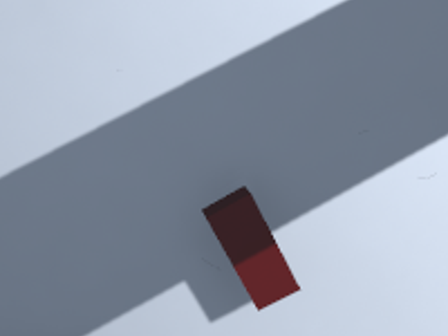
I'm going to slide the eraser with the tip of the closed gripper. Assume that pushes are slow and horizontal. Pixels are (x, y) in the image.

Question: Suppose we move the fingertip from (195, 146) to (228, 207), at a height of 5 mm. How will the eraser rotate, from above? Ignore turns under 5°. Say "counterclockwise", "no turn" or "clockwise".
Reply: no turn
